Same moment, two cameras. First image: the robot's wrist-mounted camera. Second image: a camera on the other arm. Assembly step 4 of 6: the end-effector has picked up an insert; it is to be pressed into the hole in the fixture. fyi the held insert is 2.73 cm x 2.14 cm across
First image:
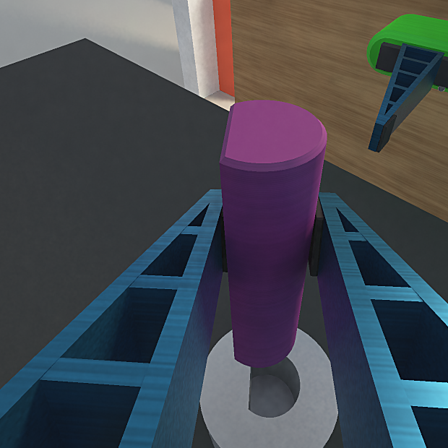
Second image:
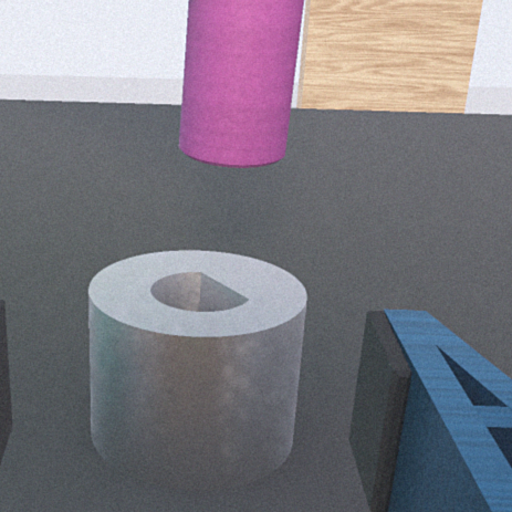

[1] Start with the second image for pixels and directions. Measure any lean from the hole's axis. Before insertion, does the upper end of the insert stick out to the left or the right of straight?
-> right
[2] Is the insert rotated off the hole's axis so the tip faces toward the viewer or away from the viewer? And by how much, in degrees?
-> 3° away
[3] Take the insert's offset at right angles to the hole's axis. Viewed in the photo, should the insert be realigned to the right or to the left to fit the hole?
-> Left
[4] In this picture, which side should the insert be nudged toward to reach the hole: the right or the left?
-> It should be nudged toward the left.
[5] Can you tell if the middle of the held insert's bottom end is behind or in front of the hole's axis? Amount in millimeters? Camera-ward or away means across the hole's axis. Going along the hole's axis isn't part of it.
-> 0.8 mm in front
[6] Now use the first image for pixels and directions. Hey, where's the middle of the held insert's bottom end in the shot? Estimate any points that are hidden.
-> (258, 331)
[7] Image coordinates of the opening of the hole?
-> (268, 381)
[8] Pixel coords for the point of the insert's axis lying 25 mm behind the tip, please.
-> (258, 292)
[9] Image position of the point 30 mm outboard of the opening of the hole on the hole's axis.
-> (270, 354)
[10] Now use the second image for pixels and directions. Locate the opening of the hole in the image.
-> (200, 290)
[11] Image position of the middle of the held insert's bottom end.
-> (232, 151)
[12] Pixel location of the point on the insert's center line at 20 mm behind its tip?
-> (239, 72)
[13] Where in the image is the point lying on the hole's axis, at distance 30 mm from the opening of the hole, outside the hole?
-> (205, 184)
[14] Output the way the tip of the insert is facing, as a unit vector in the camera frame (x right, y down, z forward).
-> [-0.02, 0.88, 0.48]
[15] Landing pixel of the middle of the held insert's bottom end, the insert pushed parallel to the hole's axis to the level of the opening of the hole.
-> (224, 293)
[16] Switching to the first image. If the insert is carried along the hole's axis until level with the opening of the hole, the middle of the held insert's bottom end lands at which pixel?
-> (257, 370)
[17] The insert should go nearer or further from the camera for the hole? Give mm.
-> Nearer, 4.4 mm.
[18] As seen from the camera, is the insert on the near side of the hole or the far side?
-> far
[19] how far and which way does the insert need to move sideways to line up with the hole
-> 4.7 mm right
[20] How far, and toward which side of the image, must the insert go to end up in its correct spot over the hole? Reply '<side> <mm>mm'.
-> right 4.7mm
